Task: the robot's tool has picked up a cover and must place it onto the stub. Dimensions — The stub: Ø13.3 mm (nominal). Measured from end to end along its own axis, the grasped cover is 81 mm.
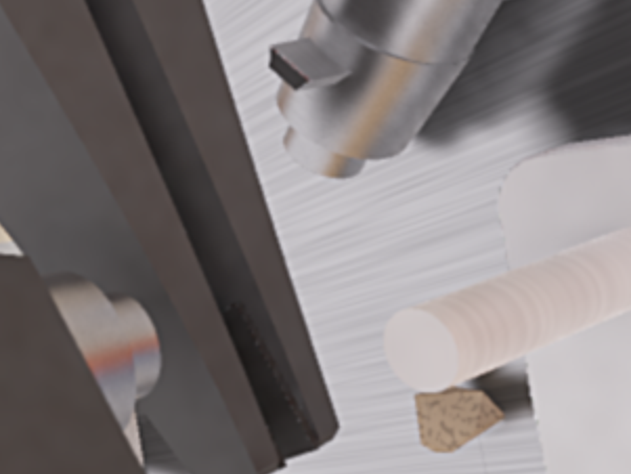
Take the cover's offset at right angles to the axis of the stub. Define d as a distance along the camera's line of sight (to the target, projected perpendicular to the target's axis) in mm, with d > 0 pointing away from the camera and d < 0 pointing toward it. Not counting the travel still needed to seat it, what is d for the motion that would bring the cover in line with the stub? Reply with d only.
-28.0
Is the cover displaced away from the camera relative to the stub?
Yes
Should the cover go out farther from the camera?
No
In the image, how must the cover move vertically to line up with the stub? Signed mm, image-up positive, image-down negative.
-16.7 mm
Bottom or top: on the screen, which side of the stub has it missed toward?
top
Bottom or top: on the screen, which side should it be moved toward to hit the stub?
bottom
